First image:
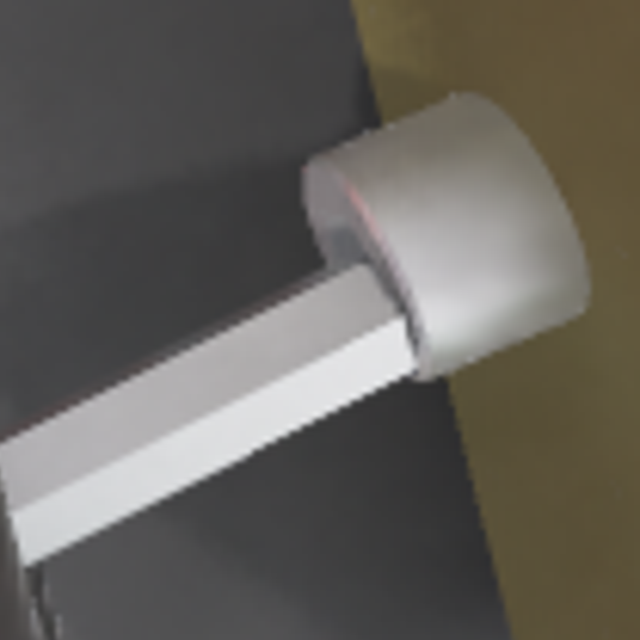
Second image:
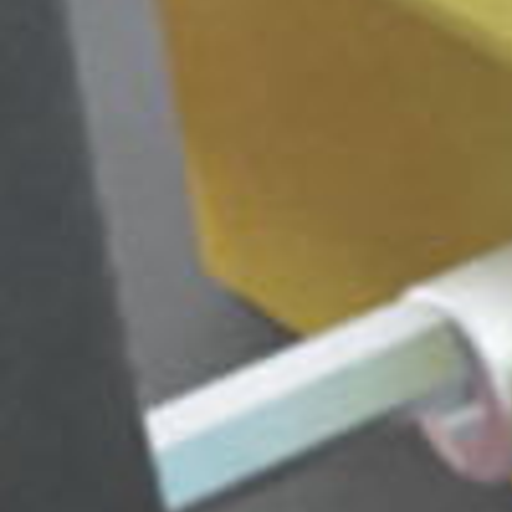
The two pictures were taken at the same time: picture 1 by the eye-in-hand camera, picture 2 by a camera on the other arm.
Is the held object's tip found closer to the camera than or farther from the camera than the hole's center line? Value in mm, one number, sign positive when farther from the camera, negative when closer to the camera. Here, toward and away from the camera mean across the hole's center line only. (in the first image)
-2.5

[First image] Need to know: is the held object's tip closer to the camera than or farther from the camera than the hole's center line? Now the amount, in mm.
Closer, 2.5 mm

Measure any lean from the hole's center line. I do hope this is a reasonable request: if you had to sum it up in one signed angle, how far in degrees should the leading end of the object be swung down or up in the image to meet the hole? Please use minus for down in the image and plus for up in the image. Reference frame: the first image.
-3°
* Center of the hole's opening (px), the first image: [359, 271]
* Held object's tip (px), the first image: [384, 309]
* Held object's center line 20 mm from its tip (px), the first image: [40, 482]
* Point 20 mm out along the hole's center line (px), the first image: [14, 419]
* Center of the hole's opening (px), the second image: [449, 390]
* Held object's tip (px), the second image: [439, 346]
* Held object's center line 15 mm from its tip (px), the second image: [218, 447]
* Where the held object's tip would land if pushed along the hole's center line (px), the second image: [444, 344]
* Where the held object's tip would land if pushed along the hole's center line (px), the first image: [390, 307]
